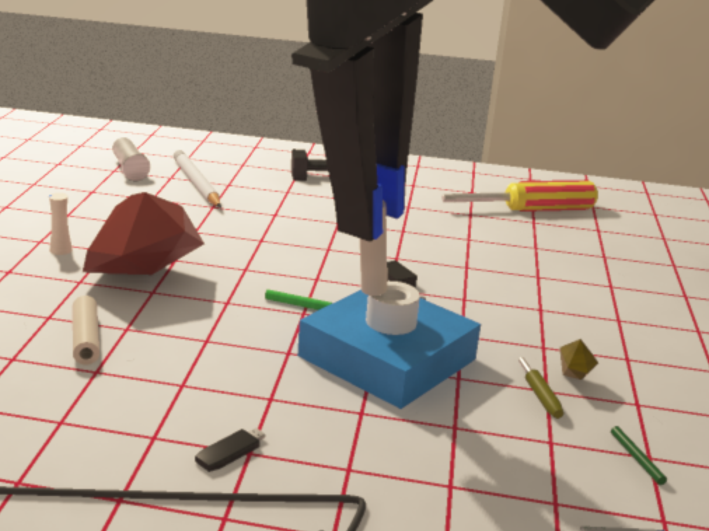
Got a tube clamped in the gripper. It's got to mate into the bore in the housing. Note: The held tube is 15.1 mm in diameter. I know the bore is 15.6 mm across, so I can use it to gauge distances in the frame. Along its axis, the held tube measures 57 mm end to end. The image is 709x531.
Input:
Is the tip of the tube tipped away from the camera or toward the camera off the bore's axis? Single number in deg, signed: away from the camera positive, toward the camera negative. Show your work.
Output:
If it were straight, the tube would be seen about 63° from end-on
It's seen about 53° from end-on
Its upper end leans 63 - 53 = 10° toward the camera, so its tip points away from the camera
So: 10

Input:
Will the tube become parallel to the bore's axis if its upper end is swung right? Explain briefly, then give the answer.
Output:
Tip at [374, 288]
30 mm back along its center line: [373, 245]
If it were straight, that would be at [378, 240]
The difference has a component of 5.1 px left
At about 1.79 px/mm, that's 5.1 / 1.79 = 2.8 mm
Its upper end leans asin(2.8 / 30) = 5° that way, so its tip points right
So: yes

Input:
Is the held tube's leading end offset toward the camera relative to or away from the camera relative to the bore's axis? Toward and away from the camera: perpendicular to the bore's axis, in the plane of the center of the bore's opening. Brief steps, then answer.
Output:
Tip at [374, 288], bore at [394, 292]
Gap along the axis ≈ 4.8 mm
Pushed straight in, it lands at [373, 295]
Its miss has a component of 4.9 px toward the camera
Scale that way ≈ 0.79 px/mm
Offset = 4.9 / 0.79 = 6.2 mm
So: toward
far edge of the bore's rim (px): [394, 286]
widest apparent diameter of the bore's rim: 27 px
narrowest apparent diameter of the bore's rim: 12 px
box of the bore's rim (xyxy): [381, 286, 407, 298]
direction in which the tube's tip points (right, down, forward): [0.06, 0.83, 0.56]
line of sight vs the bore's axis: 63°
